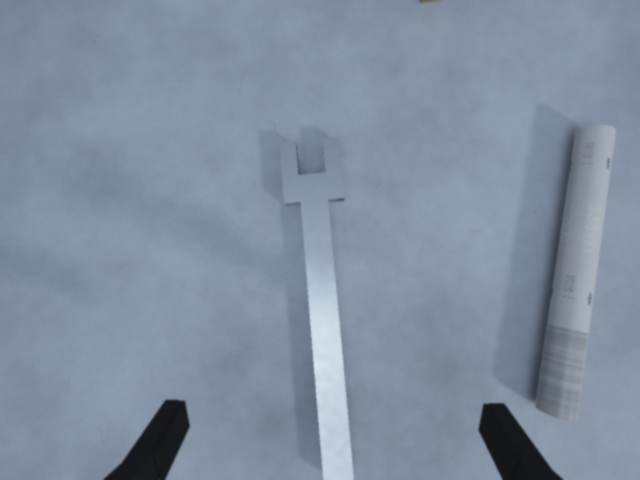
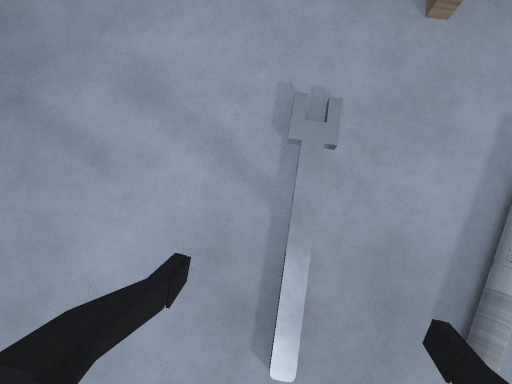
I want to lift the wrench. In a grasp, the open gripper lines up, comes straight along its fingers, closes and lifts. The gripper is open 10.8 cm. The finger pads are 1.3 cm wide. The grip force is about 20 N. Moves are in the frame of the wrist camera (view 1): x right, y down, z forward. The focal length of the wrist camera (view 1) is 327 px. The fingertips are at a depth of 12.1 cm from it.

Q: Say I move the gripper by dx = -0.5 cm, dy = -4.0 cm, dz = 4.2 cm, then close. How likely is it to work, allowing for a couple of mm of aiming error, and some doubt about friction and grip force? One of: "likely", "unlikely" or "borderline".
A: borderline
